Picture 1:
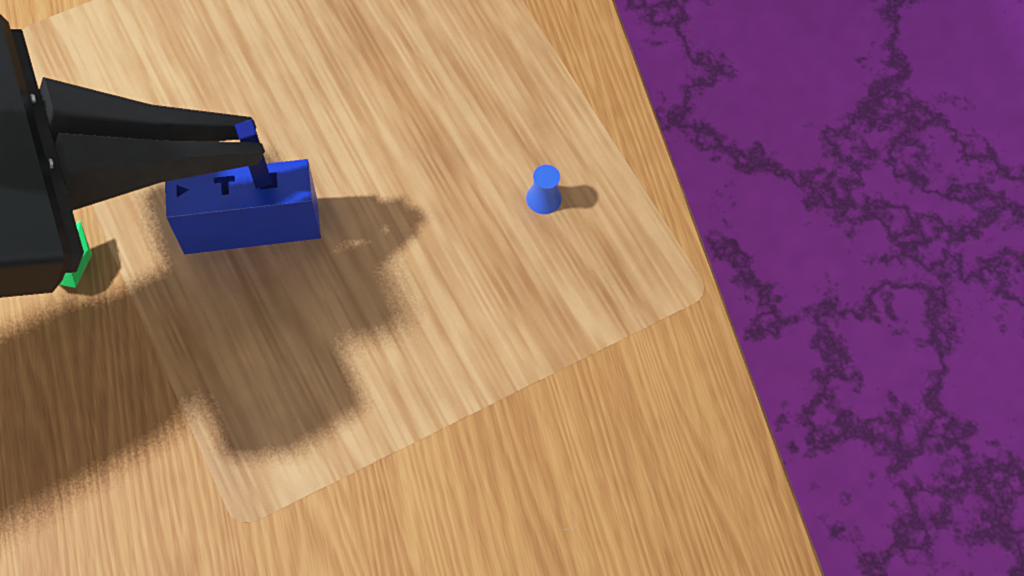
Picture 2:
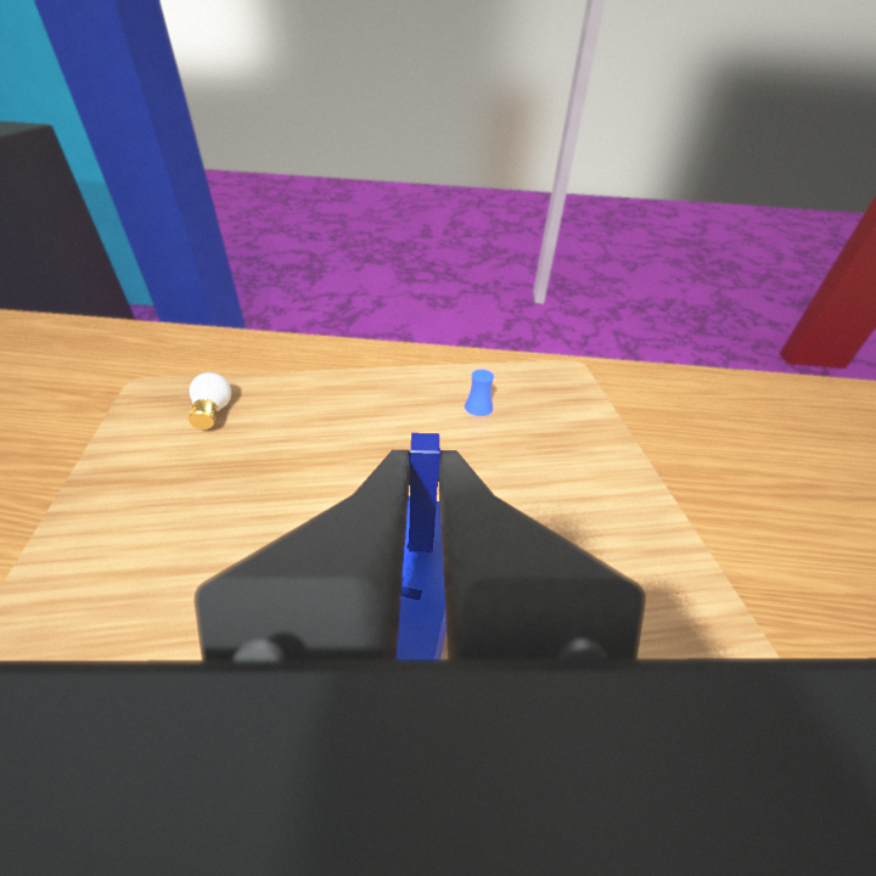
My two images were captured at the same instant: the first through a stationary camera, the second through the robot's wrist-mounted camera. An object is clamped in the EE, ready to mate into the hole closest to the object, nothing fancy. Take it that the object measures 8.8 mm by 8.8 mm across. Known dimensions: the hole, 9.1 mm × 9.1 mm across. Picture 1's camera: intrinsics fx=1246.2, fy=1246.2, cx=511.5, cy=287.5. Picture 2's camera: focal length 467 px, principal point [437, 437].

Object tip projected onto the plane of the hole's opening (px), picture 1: [262, 182]
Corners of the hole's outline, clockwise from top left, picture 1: [258, 174], [276, 172], [277, 187], [259, 189]
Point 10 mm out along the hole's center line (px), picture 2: [421, 524]
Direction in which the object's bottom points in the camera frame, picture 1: [-0.03, 0.39, 0.92]
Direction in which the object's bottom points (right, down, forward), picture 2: [-0.05, 0.74, 0.67]
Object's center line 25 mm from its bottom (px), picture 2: [422, 498]
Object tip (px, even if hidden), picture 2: [420, 542]
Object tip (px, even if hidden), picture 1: [261, 179]
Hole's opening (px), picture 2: [420, 540]

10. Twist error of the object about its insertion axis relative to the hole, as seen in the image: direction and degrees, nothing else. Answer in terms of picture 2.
counterclockwise 13°

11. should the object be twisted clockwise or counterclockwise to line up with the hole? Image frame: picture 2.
clockwise
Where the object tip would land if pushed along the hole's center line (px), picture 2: [420, 547]
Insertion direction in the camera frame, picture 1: [-0.03, 0.40, 0.92]
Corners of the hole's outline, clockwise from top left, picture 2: [412, 529], [435, 533], [429, 552], [406, 548]
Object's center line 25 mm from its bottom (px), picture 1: [254, 155]

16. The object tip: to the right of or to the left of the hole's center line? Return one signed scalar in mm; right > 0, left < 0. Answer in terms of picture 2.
0.0

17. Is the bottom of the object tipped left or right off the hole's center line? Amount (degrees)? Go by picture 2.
1° left
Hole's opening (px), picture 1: [268, 180]

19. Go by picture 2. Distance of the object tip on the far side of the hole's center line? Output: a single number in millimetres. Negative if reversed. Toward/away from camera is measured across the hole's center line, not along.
-2.9
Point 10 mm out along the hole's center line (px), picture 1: [265, 171]

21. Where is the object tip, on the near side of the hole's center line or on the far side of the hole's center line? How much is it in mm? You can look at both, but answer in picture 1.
0.1 mm to the near side
